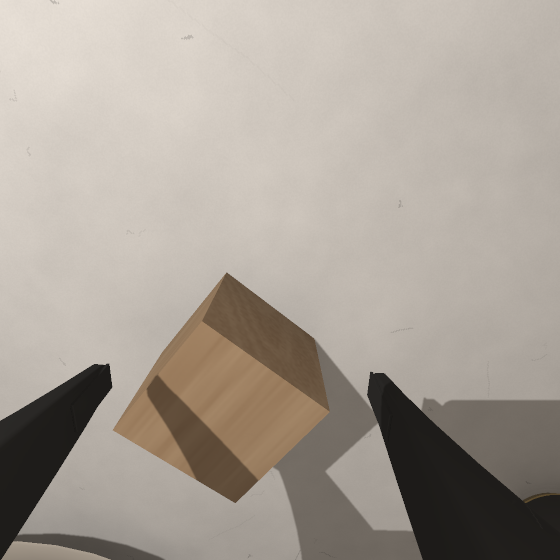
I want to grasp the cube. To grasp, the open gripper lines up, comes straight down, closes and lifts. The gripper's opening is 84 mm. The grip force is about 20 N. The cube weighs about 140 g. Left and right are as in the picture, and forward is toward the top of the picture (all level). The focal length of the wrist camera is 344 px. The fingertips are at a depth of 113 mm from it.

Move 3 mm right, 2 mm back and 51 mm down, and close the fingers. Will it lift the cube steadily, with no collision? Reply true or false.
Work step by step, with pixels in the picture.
Open fingertips: (167, 316) and (347, 322)
Their height above the table: 26 mm
Way in: clear.
The fingers overlap it by 35 mm from their tips.
They meet a corner or a slope.
That's too steep for friction to hold.
Answer: false

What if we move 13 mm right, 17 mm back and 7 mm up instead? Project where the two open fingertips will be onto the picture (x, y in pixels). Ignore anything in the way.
(149, 433) and (409, 440)

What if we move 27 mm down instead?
(142, 336) and (351, 343)
